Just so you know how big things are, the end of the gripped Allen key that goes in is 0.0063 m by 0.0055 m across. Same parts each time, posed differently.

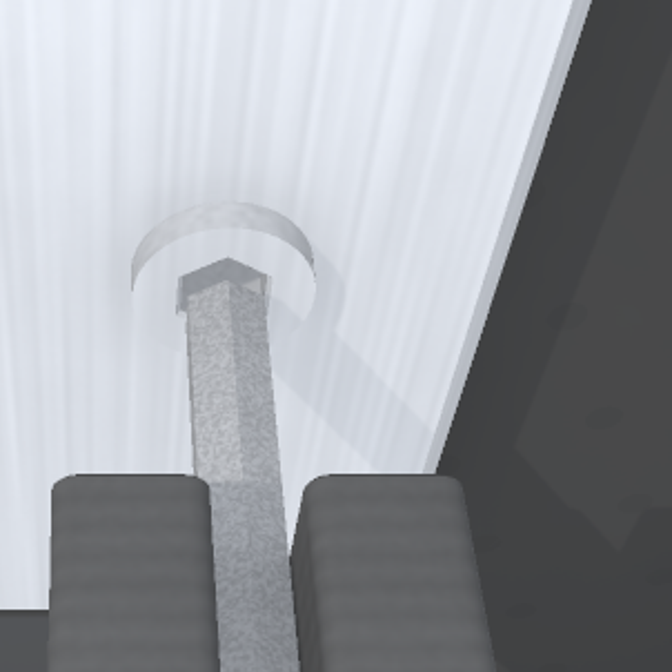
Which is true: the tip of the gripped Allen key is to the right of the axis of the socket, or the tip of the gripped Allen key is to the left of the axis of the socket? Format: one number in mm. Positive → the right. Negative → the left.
0.0
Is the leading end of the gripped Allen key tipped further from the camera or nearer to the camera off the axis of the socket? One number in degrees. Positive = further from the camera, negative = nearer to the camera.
0

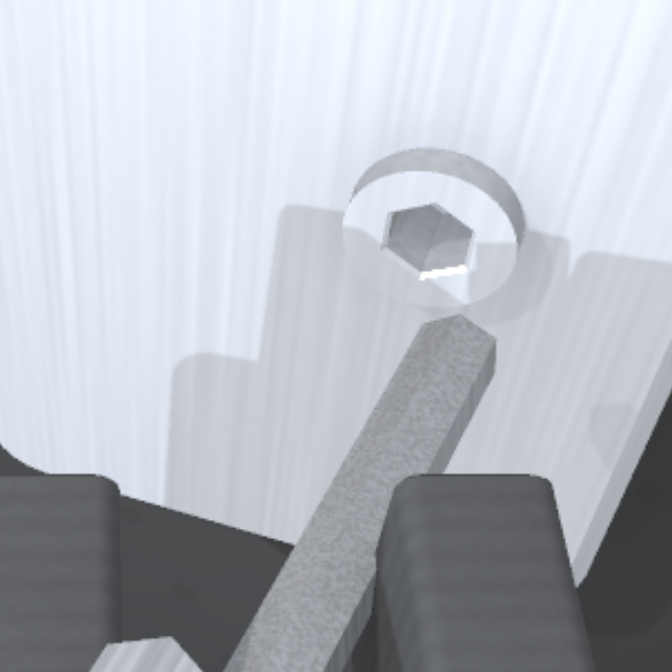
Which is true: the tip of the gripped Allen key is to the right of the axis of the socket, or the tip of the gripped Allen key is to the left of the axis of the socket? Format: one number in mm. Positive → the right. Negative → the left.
4.7
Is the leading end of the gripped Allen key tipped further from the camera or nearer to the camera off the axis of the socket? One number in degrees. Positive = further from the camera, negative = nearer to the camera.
3
